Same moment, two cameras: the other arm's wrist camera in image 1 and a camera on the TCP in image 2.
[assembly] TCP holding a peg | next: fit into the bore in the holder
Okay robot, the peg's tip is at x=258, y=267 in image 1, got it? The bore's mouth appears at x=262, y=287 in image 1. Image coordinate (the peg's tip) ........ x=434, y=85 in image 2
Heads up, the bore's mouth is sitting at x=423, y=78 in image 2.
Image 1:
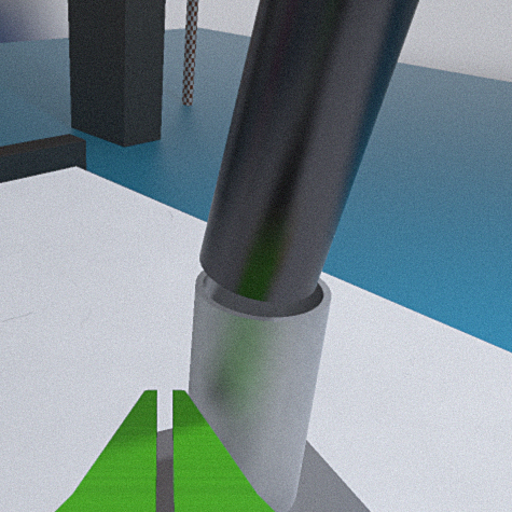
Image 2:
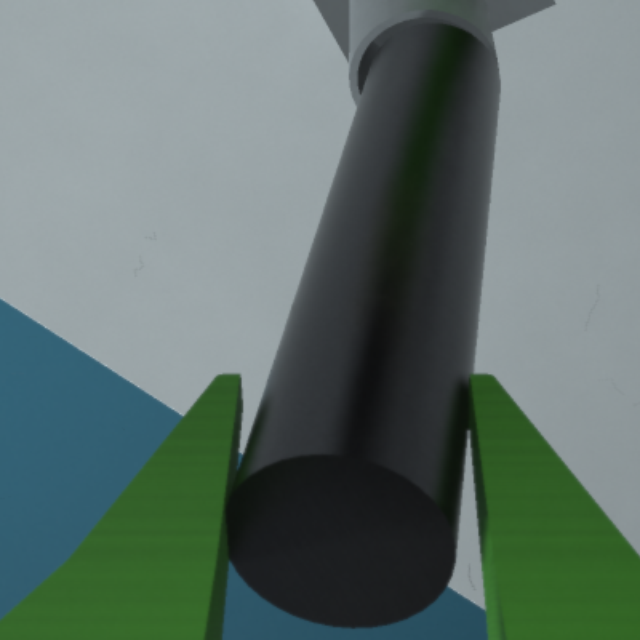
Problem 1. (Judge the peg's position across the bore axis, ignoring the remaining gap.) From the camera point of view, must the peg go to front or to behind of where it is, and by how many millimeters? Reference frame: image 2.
To behind, 1.0 mm
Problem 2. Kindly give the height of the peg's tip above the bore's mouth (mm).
4.6 mm
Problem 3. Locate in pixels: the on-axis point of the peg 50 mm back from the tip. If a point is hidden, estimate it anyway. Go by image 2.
x=402, y=236
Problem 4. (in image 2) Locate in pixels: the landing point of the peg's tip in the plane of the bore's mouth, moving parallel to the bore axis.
x=432, y=72
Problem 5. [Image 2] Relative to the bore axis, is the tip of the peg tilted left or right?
Right
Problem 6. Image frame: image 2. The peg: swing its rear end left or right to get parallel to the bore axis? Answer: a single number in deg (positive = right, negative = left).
7
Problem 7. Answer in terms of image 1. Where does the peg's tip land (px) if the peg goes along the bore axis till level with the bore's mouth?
x=255, y=289
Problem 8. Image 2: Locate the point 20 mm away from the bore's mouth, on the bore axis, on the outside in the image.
x=429, y=139
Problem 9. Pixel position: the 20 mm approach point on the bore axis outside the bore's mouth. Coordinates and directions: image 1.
x=274, y=188
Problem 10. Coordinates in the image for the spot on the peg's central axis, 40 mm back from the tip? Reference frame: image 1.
x=322, y=51
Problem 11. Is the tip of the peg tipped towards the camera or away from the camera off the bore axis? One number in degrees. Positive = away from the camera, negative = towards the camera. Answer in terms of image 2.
6
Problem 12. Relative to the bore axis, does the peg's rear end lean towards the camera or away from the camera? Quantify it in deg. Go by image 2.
Towards, 6°
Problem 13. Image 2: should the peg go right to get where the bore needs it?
no
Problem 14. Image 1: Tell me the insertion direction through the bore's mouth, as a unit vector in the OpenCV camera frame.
[-0.04, 0.87, 0.49]
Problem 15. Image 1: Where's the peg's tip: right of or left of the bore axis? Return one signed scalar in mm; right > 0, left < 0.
-1.3
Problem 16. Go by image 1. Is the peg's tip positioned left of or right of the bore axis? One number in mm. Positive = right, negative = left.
-1.3
